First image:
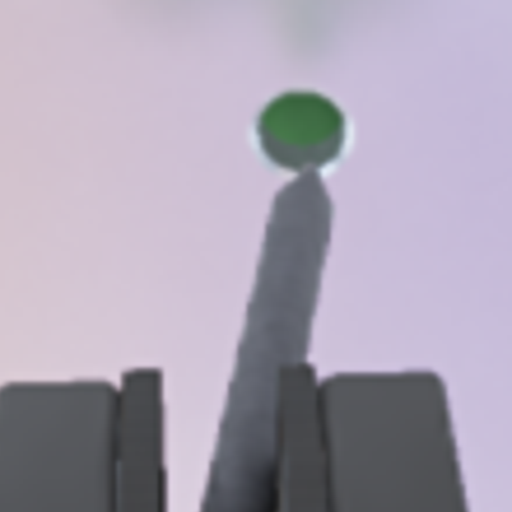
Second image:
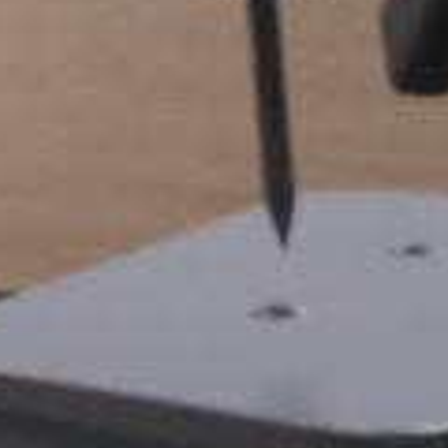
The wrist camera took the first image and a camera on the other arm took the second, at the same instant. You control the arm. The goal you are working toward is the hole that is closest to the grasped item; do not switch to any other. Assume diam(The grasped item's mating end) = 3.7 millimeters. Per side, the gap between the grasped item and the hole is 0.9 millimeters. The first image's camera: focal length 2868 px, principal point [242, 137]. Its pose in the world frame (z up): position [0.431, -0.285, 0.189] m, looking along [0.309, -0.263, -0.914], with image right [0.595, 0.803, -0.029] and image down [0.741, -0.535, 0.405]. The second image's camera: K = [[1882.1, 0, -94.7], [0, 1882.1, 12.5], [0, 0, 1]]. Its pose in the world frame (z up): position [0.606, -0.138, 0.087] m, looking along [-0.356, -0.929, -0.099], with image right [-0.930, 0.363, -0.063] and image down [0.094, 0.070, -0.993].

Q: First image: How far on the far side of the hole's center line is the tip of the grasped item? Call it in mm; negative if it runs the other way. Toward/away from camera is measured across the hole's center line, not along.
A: -1.4
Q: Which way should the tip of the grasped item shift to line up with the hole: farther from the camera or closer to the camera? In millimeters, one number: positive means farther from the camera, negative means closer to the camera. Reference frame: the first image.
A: 1.4
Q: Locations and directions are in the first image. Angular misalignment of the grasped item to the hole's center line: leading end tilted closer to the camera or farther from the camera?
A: closer
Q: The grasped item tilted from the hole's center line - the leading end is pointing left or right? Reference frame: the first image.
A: right
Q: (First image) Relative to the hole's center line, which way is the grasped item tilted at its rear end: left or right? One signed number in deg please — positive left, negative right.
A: 5
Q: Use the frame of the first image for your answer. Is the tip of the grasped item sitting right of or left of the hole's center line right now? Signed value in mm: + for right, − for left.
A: 0.7
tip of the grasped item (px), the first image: [312, 166]
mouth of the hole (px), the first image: [301, 134]
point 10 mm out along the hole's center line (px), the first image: [299, 202]
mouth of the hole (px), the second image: [276, 311]
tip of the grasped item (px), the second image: [284, 249]
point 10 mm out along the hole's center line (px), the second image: [272, 229]
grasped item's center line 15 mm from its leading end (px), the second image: [273, 122]
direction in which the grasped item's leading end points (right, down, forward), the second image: [0.09, 1.00, 0.00]
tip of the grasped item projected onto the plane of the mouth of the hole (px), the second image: [287, 313]
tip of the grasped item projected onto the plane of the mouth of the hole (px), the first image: [312, 114]
